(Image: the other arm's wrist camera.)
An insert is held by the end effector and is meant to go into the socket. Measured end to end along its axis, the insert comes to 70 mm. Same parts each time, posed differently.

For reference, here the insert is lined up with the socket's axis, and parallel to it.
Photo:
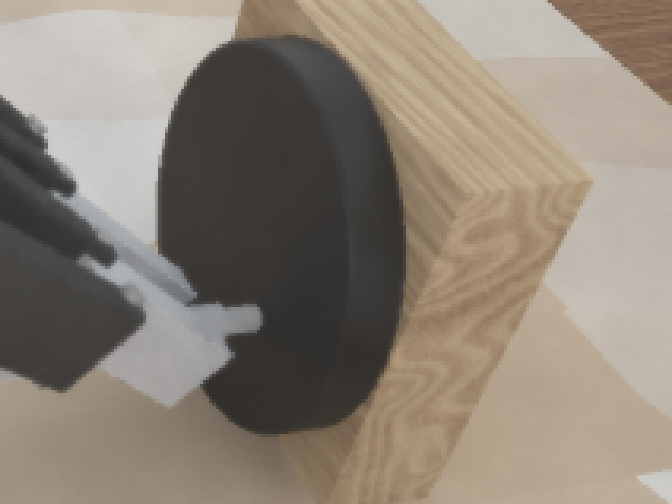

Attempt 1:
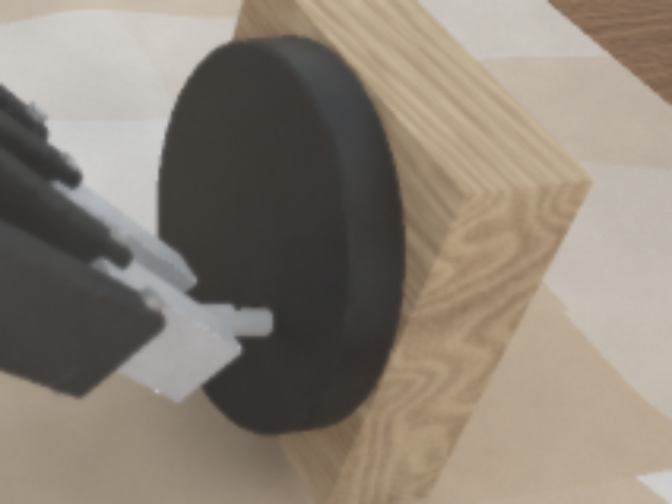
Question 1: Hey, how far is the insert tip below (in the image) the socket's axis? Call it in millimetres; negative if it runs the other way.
1.1

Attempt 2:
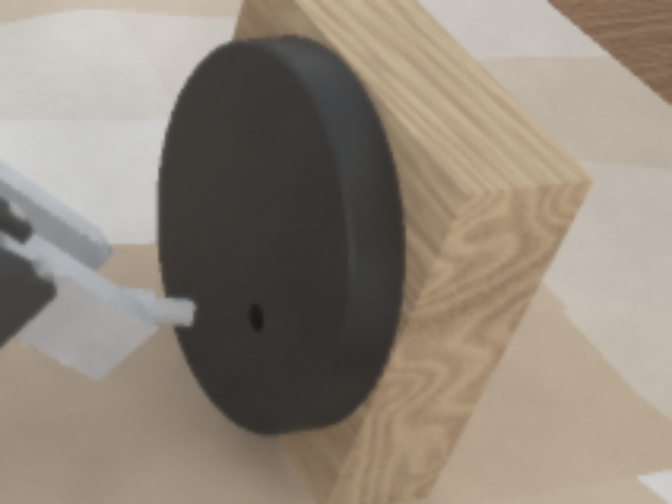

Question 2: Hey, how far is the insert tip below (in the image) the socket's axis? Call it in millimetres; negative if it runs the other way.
-2.4

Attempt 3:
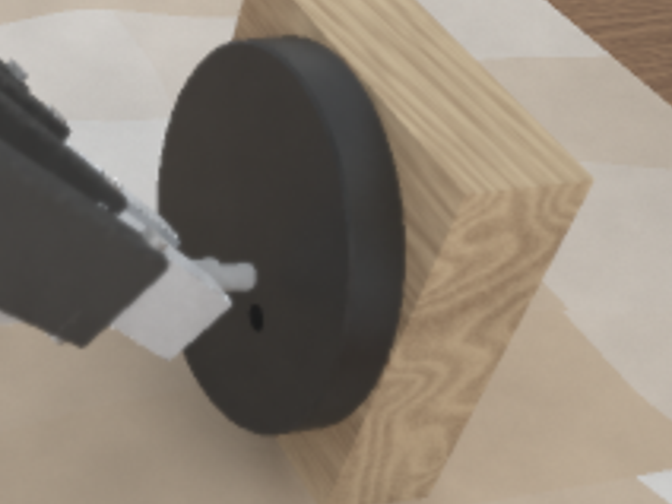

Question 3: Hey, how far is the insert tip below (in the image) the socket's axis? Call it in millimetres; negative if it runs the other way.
-8.1

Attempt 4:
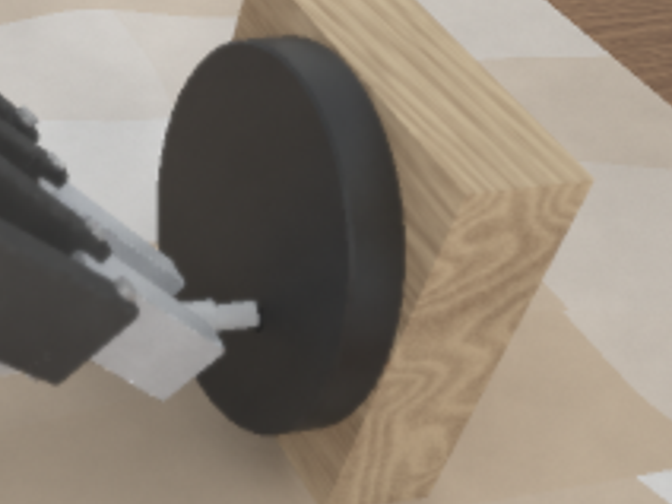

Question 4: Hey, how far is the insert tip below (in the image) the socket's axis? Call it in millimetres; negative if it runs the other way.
-0.9

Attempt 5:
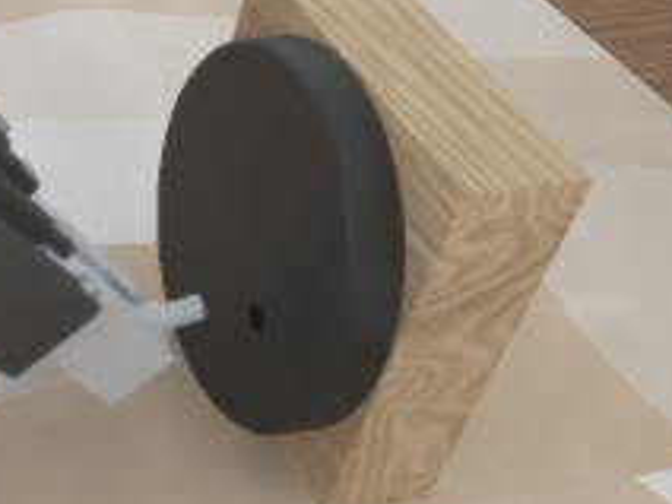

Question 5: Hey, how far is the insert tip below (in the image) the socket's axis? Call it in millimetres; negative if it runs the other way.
-3.6
